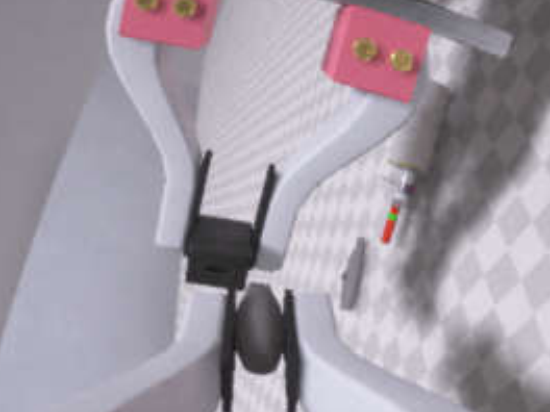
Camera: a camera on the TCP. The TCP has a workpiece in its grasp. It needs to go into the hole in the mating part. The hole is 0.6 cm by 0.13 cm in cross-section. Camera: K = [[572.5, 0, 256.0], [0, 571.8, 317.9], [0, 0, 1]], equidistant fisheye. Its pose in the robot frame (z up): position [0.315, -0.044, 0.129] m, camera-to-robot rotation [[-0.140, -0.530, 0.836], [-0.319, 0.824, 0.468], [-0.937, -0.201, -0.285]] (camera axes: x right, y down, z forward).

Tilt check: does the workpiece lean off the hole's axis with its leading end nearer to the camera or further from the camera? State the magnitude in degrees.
0 degrees
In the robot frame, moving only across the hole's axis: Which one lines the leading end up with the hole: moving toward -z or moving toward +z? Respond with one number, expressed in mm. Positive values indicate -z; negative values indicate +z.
-9.2
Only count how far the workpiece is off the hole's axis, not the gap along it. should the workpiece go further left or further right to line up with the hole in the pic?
further left
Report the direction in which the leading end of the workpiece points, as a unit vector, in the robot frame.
[0.99, 0.00, -0.16]
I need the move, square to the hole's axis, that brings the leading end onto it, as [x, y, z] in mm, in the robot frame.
[1.5, 2.0, 9.2]
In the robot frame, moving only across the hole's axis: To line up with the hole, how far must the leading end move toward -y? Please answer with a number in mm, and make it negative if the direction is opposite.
-2.0
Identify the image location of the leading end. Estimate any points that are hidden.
(260, 285)
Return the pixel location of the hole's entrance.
(217, 270)
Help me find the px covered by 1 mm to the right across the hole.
4.5
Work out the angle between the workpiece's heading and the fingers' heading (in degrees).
0 degrees
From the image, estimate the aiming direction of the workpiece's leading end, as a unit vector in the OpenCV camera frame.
[0.01, -0.49, 0.87]
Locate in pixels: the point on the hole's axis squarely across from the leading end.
(215, 280)
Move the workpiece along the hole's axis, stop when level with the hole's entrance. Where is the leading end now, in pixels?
(260, 275)
